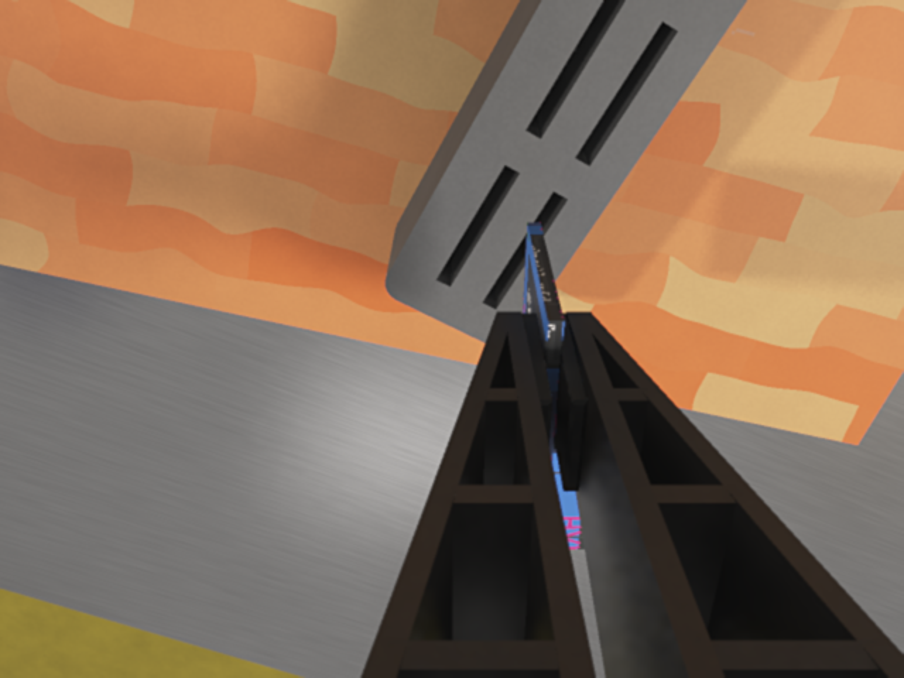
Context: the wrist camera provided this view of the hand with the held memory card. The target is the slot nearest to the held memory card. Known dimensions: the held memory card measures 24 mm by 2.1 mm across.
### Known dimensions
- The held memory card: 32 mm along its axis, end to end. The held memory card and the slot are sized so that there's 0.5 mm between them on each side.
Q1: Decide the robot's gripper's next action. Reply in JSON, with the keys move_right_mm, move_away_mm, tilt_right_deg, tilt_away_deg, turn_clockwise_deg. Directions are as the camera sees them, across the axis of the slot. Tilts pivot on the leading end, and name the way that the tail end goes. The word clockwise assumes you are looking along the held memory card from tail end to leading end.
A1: {"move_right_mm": -0.2, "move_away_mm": 0.0, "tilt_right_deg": -1, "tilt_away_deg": 0, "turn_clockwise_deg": 29}
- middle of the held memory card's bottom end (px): [530, 290]
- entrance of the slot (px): [523, 252]
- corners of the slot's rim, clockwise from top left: [553, 191], [568, 199], [495, 309], [481, 302]
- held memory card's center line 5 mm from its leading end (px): [532, 304]
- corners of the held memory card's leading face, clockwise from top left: [527, 221], [540, 221], [532, 352], [520, 352]
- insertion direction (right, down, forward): [0.02, -0.50, 0.86]
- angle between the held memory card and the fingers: 0°
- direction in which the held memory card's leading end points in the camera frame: [0.00, -0.51, 0.86]
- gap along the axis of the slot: 14.8 mm
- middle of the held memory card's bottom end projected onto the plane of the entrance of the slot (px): [524, 252]
